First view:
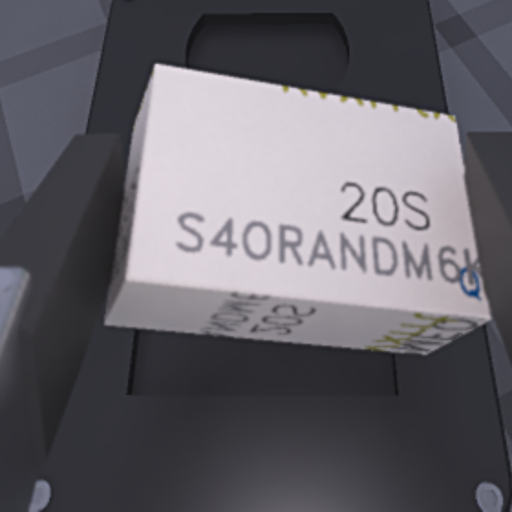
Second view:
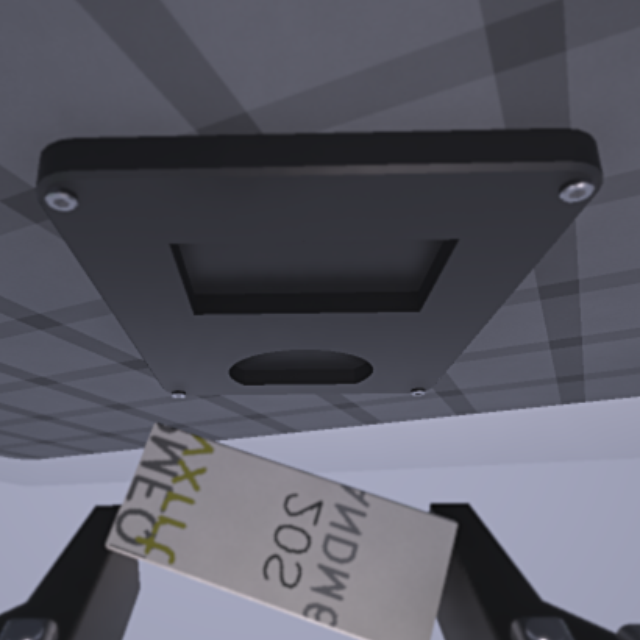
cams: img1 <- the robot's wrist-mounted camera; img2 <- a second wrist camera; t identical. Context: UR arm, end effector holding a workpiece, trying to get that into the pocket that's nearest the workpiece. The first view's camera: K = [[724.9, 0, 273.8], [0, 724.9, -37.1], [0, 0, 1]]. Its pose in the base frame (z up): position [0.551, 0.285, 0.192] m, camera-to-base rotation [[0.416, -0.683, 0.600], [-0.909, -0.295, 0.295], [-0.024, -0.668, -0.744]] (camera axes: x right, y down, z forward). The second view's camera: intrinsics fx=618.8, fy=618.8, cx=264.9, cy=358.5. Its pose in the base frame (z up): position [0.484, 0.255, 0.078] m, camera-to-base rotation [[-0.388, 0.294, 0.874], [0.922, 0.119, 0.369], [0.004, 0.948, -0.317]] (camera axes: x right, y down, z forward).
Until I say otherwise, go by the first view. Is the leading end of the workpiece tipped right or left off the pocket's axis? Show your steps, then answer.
Leading end at [273, 236]
20 mm back along its center line: [310, 191]
If it were straight, that would be at [269, 187]
The difference has a component of 40.5 px right
At about 6.31 px/mm, that's 40.5 / 6.31 = 6.4 mm
Its rear end leans asin(6.4 / 20) = 19° that way, so its leading end points left
So: left
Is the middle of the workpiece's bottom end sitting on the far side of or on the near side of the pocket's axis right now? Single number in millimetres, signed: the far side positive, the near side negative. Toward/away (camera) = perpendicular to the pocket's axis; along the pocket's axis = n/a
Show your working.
The first view: leading end at [273, 236], pocket at [263, 303]
The second view: leading end at [299, 483], pocket at [309, 281]
Let g be the gap along the axis, d the offset away from the first view's camera, and s the offset to the right in the first view
s ≈ 3.1 mm
In the first view it looks 10.5 mm out along the axis: 0.29 g + 0.96 d - 0.03 s = 10.5
In the second view it looks 39.6 mm out along the axis: 0.9 g + 0.43 d + 0.02 s = 39.6
Solving: g = 45.2 mm, d = -2.6 mm
So: -2.6
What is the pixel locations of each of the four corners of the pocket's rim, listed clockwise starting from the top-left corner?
[147, 223], [382, 223], [398, 395], [126, 395]
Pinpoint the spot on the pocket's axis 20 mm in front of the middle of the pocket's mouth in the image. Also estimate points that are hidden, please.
[259, 272]
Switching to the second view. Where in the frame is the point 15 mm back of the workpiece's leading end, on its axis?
[275, 558]
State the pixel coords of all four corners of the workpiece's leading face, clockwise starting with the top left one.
[158, 422], [454, 521], [414, 533], [185, 455]
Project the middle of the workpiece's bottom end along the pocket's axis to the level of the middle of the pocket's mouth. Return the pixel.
[294, 277]
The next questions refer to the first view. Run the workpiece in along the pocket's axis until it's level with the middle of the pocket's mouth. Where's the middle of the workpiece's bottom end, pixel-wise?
[278, 314]
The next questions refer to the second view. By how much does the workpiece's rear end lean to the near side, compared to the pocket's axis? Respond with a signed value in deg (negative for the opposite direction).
+1
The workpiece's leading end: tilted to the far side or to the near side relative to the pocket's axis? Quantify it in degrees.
1° to the far side
